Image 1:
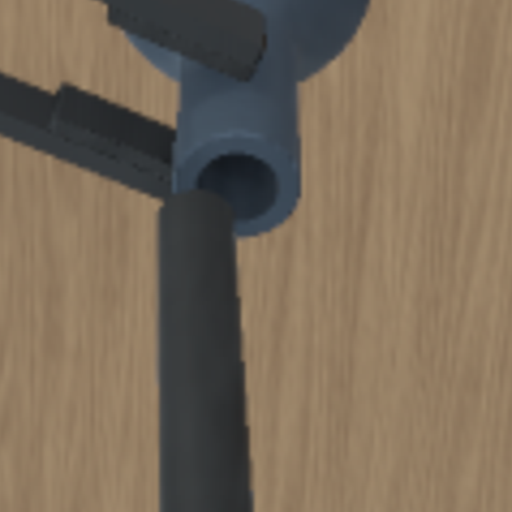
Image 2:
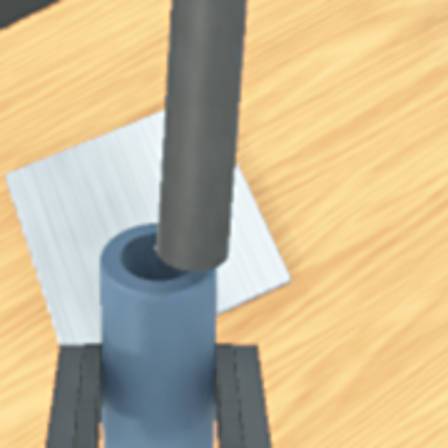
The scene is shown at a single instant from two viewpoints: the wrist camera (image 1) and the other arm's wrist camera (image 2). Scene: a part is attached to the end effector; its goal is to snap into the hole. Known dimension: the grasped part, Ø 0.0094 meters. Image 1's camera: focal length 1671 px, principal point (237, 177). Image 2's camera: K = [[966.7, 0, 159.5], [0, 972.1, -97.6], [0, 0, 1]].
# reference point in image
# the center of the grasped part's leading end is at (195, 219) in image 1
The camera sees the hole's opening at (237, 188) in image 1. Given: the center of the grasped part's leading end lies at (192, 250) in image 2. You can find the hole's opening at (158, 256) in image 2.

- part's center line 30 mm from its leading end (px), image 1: (202, 405)
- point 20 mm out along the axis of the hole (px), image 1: (235, 291)
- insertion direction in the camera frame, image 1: [0.01, -0.56, 0.83]
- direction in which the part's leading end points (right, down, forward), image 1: [-0.04, -0.63, 0.77]
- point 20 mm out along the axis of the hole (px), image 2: (158, 118)
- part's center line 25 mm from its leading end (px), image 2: (205, 62)
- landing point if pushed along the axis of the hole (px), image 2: (192, 273)
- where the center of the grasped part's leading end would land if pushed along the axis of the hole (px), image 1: (196, 203)

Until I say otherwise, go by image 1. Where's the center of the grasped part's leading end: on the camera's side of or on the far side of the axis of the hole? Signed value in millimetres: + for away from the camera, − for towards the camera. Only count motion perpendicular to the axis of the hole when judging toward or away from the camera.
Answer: 2.5

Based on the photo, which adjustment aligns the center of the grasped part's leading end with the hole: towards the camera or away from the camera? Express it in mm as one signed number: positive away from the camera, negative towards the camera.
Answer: -2.5

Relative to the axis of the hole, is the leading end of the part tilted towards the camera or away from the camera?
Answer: towards

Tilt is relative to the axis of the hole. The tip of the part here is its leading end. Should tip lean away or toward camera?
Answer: away
